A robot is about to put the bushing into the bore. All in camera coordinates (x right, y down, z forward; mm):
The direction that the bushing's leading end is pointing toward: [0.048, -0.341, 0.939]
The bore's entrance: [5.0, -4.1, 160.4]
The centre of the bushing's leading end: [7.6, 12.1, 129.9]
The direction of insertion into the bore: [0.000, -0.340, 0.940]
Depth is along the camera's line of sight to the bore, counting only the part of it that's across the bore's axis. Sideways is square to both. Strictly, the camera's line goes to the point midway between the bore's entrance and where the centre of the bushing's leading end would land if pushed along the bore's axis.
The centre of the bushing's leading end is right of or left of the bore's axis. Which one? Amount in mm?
2.1 mm right

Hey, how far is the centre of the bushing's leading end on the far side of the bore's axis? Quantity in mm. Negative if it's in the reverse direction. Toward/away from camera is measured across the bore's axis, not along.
5.1

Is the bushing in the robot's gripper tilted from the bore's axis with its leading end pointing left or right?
right
